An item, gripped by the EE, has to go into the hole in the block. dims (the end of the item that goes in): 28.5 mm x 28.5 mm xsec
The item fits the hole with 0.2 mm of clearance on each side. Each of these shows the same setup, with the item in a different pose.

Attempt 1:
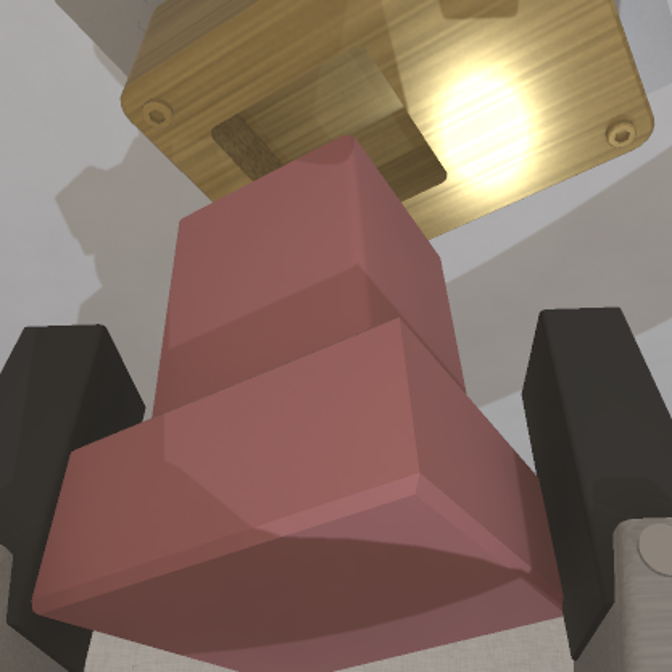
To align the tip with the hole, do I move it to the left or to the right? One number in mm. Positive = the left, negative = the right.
-2.1

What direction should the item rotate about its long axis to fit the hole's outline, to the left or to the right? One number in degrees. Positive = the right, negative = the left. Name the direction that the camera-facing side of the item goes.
-2

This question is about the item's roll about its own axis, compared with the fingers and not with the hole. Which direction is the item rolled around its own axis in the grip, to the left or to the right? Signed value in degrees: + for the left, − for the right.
27
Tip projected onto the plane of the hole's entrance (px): (320, 160)

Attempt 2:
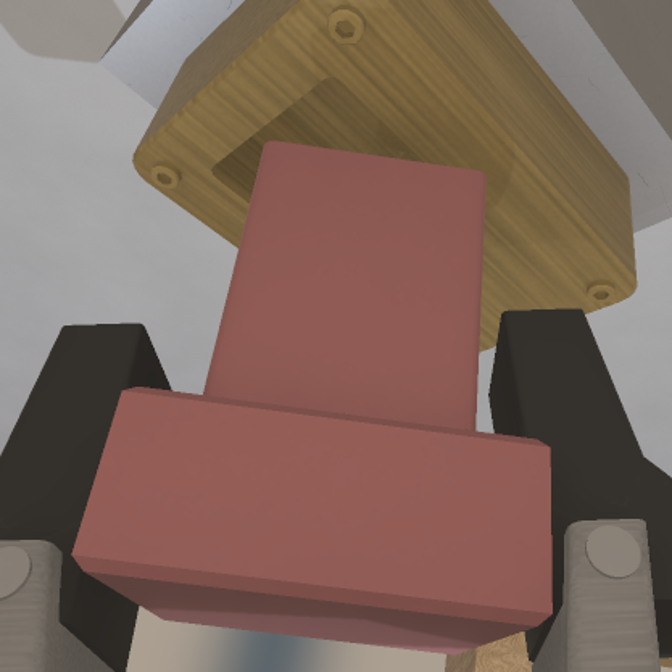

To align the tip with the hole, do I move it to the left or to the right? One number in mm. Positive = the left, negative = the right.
5.8

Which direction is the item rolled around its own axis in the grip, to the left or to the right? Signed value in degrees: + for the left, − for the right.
-6
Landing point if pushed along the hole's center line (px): (378, 179)

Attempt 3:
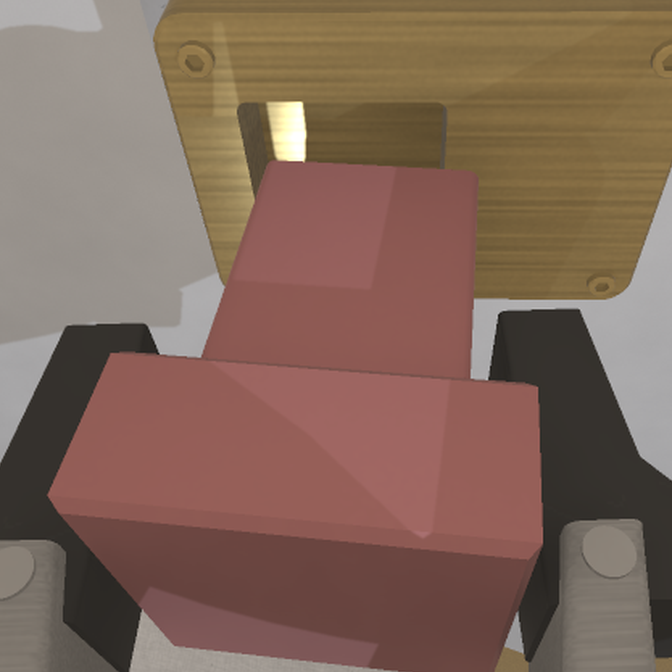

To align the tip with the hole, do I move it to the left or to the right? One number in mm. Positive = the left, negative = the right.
4.7

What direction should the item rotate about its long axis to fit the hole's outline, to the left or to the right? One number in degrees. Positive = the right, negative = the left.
0

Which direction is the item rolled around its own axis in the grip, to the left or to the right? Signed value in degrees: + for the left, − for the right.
0
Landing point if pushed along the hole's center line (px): (376, 206)

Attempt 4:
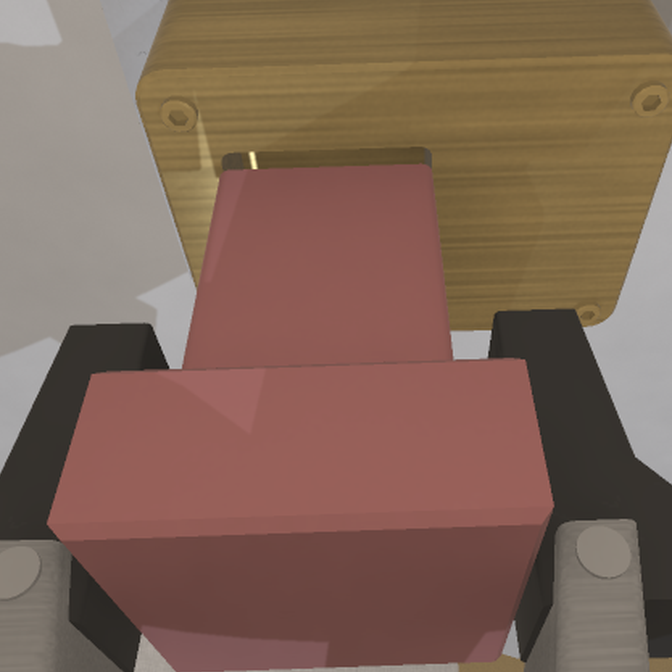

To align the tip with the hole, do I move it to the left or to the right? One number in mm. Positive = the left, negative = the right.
0.0

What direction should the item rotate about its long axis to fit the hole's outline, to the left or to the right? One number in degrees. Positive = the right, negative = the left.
0

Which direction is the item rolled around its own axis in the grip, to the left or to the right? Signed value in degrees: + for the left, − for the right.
0
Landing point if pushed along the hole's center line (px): (333, 229)
